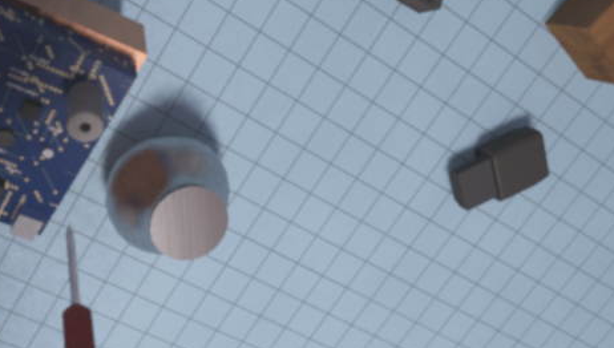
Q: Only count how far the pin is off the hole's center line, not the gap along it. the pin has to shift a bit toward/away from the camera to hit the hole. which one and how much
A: away, 1.8 mm
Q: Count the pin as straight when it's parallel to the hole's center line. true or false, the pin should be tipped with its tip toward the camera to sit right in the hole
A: false
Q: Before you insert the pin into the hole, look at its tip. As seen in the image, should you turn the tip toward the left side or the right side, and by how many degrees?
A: The right side, 6 degrees
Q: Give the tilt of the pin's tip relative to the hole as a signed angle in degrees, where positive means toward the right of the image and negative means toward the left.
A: -6°
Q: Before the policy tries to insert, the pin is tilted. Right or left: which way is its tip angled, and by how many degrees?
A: Left, 6 degrees
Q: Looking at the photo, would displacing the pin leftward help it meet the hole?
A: No
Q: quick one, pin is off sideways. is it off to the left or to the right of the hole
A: to the left
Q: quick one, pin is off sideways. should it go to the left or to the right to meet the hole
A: to the right
